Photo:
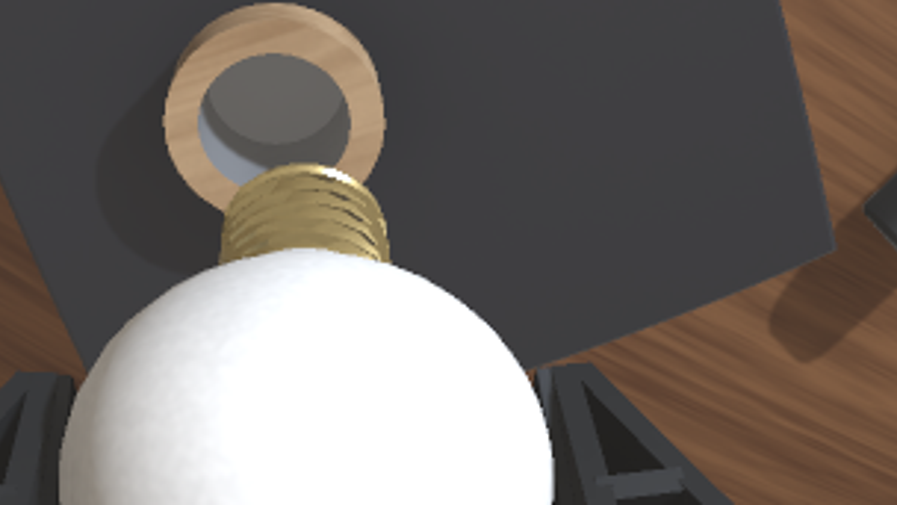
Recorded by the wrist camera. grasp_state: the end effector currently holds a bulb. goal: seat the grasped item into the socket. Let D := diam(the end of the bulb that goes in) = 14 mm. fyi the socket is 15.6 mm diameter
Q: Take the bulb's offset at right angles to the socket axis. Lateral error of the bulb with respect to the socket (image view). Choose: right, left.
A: Right
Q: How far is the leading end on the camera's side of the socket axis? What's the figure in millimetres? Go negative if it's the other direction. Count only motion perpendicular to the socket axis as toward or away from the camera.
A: -1
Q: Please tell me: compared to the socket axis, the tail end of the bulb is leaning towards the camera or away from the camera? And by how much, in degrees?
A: Away, 6°
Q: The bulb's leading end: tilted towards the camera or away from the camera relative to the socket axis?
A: Towards
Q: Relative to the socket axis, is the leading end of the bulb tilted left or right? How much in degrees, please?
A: 0°
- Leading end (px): (304, 229)
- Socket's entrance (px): (274, 125)
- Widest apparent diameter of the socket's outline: 153 px
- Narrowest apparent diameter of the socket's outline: 139 px
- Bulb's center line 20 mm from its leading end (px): (305, 372)
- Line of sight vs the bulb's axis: 31°
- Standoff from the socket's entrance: 23 mm
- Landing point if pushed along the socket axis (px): (302, 130)
